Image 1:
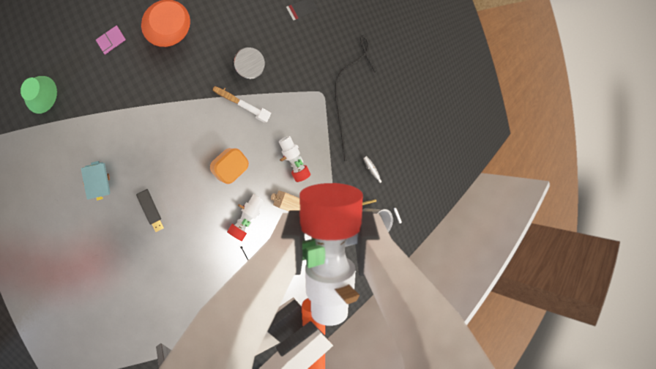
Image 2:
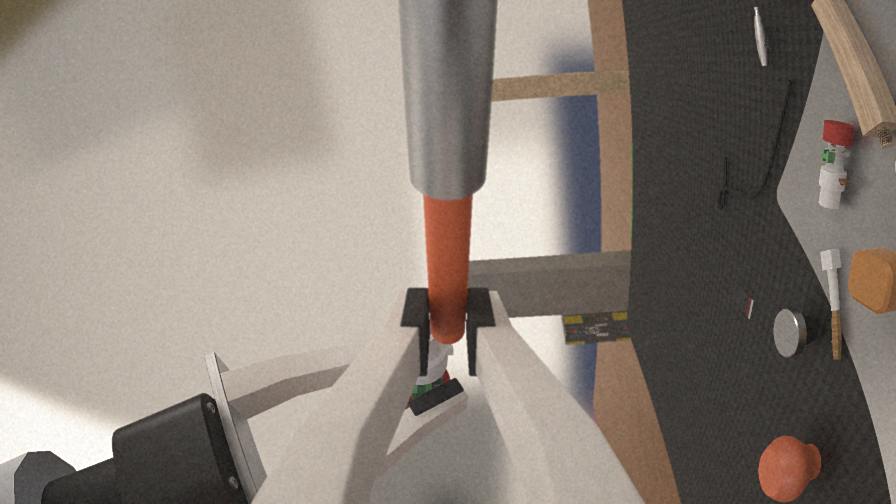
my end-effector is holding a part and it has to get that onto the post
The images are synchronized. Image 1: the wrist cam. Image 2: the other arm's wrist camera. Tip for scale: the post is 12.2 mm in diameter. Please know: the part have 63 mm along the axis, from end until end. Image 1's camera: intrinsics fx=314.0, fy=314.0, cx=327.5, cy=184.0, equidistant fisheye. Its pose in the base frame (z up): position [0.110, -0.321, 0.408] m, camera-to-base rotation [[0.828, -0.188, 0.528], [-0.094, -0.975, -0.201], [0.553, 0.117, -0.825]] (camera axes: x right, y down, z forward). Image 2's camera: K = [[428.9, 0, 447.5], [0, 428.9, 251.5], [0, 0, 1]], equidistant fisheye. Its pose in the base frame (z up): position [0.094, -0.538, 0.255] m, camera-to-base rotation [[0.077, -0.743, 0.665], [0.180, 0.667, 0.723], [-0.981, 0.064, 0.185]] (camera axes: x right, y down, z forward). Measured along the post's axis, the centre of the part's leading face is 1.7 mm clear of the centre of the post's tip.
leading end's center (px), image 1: (329, 313)
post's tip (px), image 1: (313, 304)
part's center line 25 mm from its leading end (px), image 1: (330, 273)
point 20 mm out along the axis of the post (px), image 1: (312, 273)
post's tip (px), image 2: (448, 329)
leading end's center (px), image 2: (416, 324)
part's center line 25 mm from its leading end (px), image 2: (420, 357)
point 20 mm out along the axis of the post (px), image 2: (448, 356)
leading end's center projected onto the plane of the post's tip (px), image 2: (416, 322)
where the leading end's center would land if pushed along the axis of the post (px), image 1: (329, 315)
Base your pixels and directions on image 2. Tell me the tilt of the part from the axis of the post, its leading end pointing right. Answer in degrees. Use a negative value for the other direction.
0
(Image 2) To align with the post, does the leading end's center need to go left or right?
right
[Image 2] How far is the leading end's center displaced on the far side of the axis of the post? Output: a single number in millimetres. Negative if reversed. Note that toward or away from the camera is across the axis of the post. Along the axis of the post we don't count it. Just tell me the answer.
4
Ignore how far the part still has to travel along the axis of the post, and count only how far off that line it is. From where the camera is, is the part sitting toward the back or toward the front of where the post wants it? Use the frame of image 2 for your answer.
back
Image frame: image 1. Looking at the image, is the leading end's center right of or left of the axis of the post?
right
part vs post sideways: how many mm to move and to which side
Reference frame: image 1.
8 mm, left
